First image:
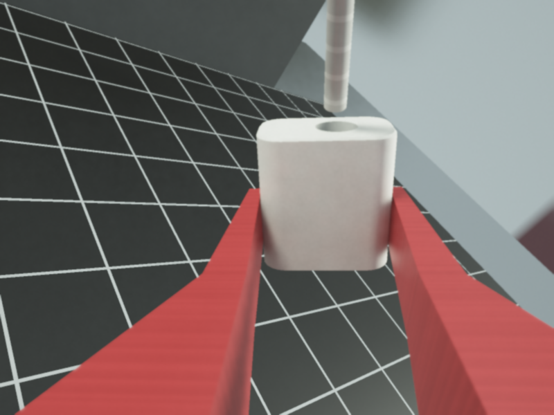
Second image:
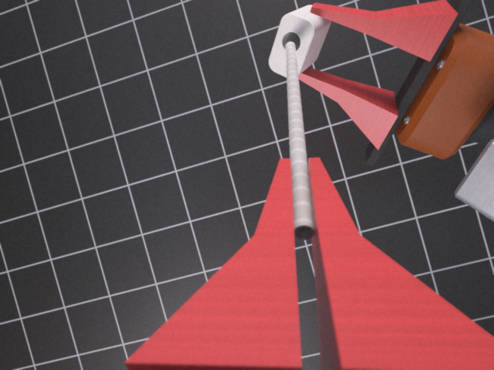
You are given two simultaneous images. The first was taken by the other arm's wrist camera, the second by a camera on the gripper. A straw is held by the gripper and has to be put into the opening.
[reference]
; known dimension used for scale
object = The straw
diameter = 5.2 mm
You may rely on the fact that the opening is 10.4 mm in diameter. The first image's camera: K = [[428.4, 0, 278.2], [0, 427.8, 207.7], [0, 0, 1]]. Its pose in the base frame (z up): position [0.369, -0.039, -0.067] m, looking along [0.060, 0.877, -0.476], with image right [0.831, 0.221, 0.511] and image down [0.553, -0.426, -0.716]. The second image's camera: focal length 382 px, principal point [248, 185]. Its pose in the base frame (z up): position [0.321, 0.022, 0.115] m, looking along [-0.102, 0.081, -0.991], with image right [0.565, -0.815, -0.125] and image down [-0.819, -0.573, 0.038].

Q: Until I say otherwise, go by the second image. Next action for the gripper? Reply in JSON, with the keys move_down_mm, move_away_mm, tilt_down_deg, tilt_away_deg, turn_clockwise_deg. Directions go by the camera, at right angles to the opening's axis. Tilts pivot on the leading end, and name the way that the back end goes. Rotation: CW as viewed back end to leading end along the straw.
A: {"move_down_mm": -1.6, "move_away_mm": 0.7, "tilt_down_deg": -16, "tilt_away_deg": 15, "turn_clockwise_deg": 0}

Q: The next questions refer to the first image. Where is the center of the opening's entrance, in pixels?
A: [336, 126]

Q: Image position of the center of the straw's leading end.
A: [335, 105]

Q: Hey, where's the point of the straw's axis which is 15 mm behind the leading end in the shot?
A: [338, 45]

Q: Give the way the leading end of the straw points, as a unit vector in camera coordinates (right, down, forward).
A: [0.05, 0.68, 0.73]

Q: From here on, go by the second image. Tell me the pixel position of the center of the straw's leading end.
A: [290, 46]

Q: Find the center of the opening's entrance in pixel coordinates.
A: [291, 42]

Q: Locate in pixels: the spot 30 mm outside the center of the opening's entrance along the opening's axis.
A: [270, 54]

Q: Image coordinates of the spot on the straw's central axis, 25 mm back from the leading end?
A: [291, 63]

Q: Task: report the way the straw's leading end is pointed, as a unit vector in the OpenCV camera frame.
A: [0.06, -0.62, 0.78]

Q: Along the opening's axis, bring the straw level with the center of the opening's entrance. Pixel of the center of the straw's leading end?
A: [293, 44]

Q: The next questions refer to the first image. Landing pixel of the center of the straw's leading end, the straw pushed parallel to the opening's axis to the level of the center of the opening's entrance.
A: [334, 128]
